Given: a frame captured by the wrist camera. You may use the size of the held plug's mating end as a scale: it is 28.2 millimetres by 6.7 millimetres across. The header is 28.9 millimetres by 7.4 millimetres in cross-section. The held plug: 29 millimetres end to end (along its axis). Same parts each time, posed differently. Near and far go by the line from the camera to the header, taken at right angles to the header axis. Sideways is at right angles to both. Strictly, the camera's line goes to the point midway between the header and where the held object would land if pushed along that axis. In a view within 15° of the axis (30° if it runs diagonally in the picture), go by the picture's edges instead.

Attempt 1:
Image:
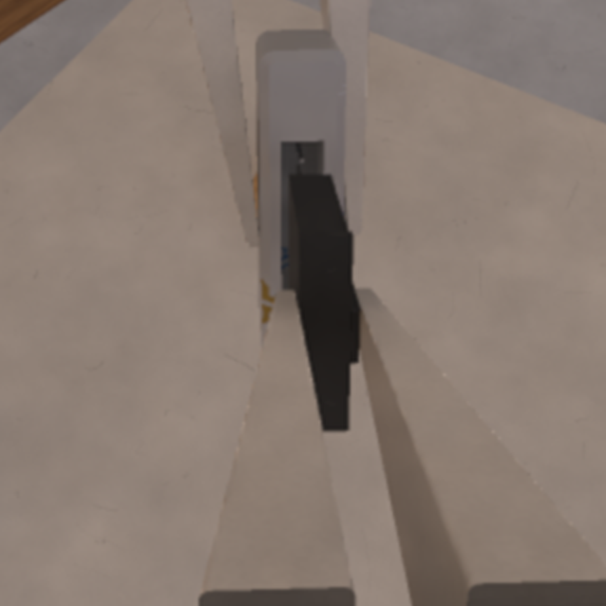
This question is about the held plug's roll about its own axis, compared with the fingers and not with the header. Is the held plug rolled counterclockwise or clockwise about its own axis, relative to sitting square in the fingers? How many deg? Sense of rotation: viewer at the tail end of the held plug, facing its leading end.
0.0 deg

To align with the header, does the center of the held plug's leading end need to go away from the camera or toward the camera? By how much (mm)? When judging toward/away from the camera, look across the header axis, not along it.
0.0 mm

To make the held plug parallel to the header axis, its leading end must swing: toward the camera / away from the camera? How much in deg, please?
0.0 deg

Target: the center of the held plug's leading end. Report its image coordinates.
(309, 256)

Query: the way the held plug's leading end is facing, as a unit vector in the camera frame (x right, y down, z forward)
[-0.02, -0.39, 0.92]

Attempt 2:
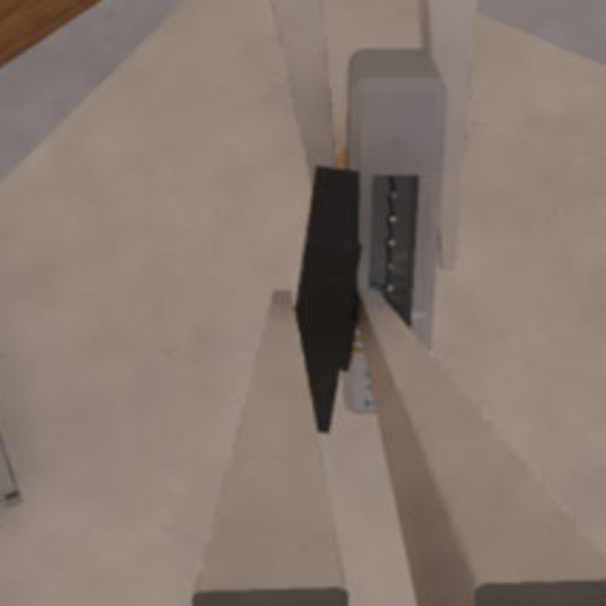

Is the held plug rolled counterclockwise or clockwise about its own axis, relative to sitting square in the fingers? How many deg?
clockwise, 7.0 deg

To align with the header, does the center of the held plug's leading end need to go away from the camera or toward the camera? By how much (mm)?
away, 4.1 mm

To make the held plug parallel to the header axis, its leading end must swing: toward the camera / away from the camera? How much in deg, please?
away, 1.8 deg

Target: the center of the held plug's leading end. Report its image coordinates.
(324, 247)

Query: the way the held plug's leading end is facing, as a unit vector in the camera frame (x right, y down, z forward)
[0.09, -0.46, 0.89]

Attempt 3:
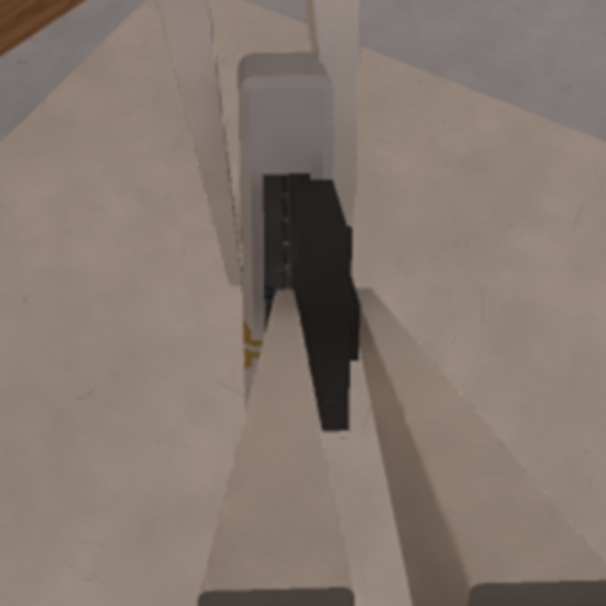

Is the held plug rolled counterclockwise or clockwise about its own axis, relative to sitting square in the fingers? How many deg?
0.0 deg

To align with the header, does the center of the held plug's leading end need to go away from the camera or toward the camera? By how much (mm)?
toward, 1.0 mm

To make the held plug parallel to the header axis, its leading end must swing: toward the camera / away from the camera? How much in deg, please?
toward, 2.7 deg

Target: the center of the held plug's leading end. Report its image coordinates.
(311, 263)

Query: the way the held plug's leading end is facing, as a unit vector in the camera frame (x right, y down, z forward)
[0.00, -0.33, 0.94]

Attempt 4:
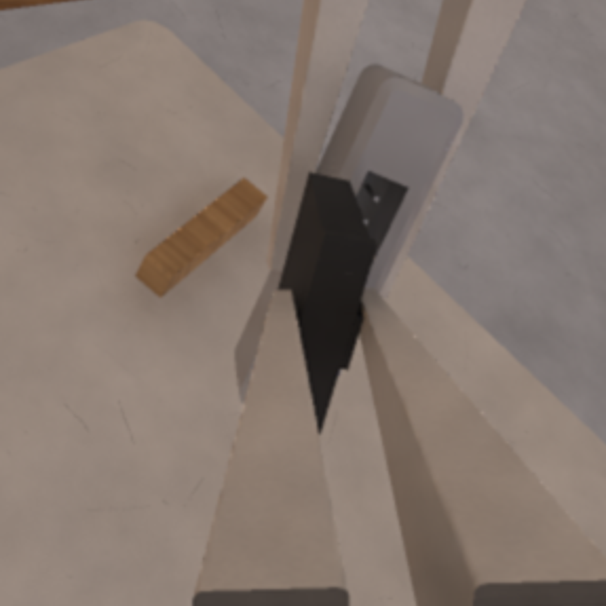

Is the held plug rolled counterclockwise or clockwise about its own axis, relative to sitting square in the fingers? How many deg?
clockwise, 14.1 deg

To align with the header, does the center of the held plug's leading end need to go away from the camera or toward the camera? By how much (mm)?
away, 4.1 mm

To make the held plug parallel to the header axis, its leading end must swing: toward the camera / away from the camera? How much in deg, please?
away, 4.3 deg

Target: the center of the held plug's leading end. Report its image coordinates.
(307, 256)

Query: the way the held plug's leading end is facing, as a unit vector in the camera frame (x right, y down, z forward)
[-0.02, -0.39, 0.92]

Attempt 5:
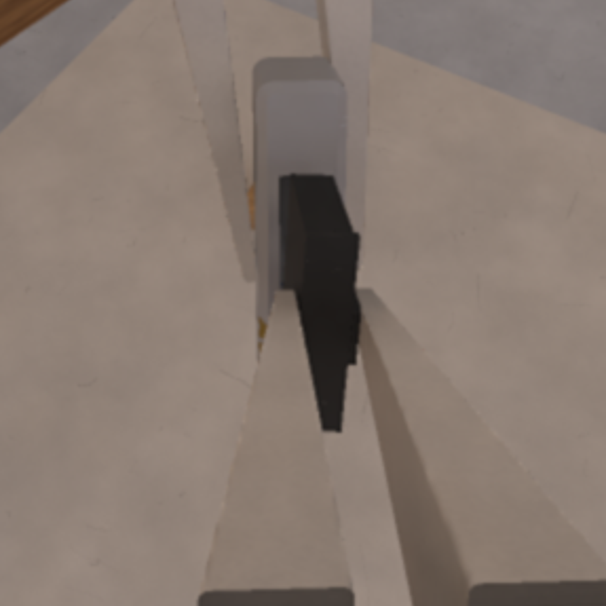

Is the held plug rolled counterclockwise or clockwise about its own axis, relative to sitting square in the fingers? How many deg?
clockwise, 3.8 deg

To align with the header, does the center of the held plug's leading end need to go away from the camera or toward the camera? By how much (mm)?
away, 3.0 mm

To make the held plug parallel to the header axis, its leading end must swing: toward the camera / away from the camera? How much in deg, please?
away, 0.1 deg

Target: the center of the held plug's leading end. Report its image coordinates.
(305, 256)

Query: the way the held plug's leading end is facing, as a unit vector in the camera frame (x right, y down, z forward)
[-0.04, -0.39, 0.92]
